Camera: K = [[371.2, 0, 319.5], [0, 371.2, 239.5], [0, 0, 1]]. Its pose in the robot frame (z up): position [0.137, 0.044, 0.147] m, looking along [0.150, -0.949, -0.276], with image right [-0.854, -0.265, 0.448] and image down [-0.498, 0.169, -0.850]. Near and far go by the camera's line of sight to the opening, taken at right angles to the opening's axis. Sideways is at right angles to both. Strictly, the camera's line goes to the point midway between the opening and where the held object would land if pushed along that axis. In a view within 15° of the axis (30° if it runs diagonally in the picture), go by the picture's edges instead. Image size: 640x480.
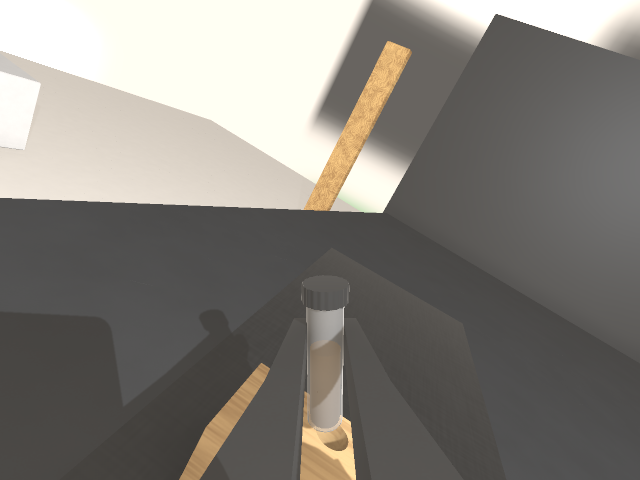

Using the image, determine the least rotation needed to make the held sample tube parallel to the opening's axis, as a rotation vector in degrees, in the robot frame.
[4, -27, 0]

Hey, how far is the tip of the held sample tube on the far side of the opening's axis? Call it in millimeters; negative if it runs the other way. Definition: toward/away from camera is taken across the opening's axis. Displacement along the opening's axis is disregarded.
-7.0

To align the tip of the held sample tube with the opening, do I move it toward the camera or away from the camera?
away

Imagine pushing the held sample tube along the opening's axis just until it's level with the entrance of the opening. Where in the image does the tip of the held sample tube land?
(315, 436)

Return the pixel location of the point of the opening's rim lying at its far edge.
(338, 424)

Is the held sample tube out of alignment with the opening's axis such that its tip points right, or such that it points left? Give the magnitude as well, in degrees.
right, 26°

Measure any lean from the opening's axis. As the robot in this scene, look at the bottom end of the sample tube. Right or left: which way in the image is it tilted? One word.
right

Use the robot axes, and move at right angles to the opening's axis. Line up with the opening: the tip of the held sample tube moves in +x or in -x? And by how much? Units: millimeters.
-x, 6.1 mm

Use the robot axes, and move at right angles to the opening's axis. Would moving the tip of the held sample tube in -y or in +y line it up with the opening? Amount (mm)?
-y, 6.2 mm

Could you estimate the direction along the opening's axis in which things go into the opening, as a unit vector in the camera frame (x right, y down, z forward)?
[-0.45, 0.85, 0.28]

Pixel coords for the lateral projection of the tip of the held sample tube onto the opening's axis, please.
(341, 419)

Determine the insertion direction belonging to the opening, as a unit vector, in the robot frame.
[0.00, 0.00, -1.00]

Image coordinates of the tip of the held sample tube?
(324, 420)

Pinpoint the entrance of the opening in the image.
(332, 434)

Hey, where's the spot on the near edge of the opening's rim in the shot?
(325, 445)

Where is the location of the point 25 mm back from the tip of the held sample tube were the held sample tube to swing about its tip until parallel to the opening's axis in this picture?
(355, 372)
